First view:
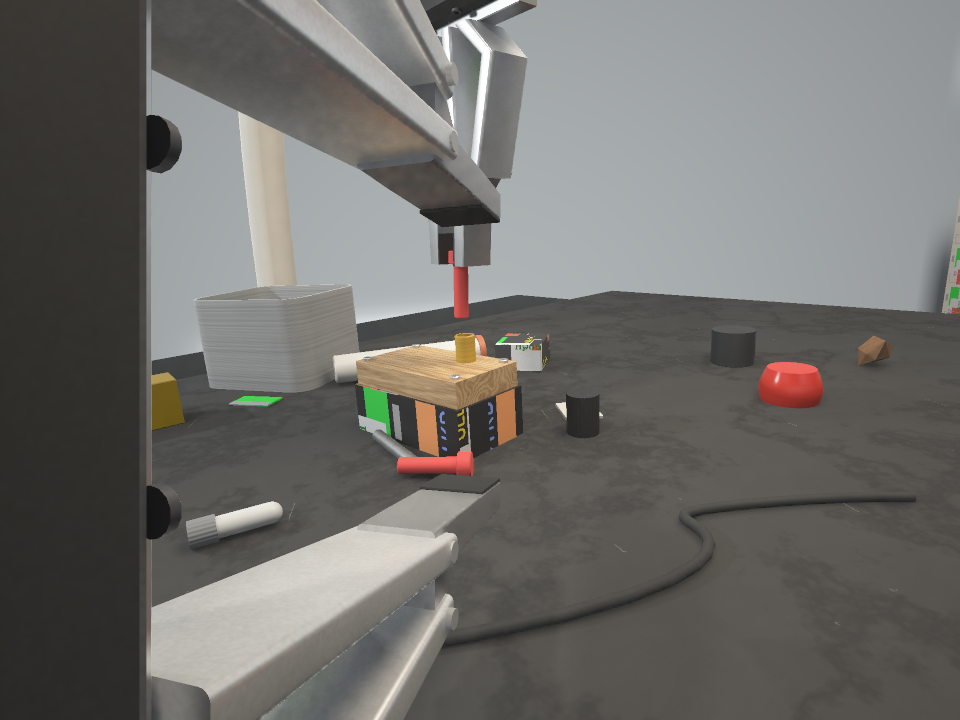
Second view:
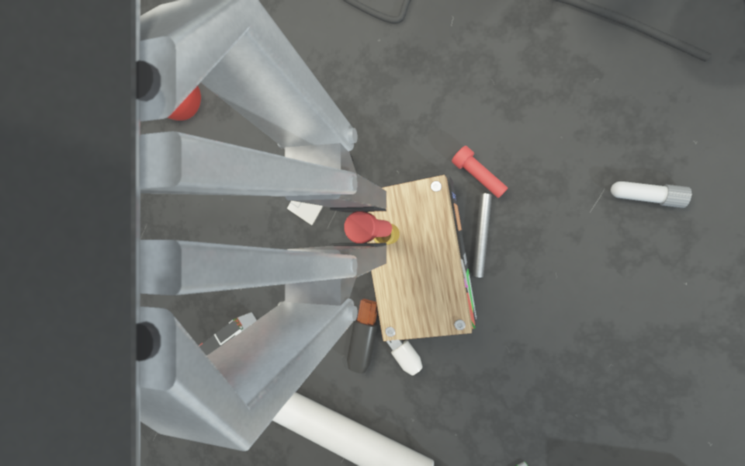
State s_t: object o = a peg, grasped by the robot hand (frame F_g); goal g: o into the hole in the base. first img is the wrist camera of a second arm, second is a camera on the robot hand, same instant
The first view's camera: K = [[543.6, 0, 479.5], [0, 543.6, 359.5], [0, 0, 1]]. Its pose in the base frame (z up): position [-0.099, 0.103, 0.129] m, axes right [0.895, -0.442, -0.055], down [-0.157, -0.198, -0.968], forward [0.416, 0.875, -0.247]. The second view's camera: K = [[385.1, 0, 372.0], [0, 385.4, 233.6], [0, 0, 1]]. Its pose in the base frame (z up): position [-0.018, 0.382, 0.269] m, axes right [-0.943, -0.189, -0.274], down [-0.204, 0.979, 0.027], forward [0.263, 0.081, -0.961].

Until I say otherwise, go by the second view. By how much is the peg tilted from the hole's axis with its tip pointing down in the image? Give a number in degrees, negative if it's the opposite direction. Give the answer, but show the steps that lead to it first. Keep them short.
Tip at (384, 228)
30 mm back along its center line: (365, 227)
If it were straight, that would be at (368, 229)
The difference has a component of 1.8 px up in the image
At about 2.24 px/mm, that's 1.8 / 2.24 = 0.8 mm
Its rear end leans asin(0.8 / 30) = 2° that way, so its tip points down in the image
=> 2
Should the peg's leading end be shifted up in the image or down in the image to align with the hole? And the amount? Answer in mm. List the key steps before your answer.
Tip at (384, 228), hole at (382, 234)
Gap along the axis ≈ 11.9 mm
Pushed straight in, it lands at (389, 228)
Its miss has a component of 6.5 px up in the image
Scale that way ≈ 1.81 px/mm
Offset = 6.5 / 1.81 = 3.6 mm
=> down, 3.6 mm
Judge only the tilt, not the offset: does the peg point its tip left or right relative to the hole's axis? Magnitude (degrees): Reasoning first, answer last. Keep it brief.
Tip at (384, 228)
30 mm back along its center line: (365, 227)
If it were straight, that would be at (368, 229)
The difference has a component of 2.4 px left
At about 2.14 px/mm, that's 2.4 / 2.14 = 1.1 mm
Its rear end leans asin(1.1 / 30) = 2° that way, so its tip points right
=> right, 2°
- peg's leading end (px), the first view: (461, 317)
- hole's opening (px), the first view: (464, 334)
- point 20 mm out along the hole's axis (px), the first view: (462, 302)
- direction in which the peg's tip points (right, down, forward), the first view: [0.01, 0.97, 0.25]
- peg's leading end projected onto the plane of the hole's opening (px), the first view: (462, 336)
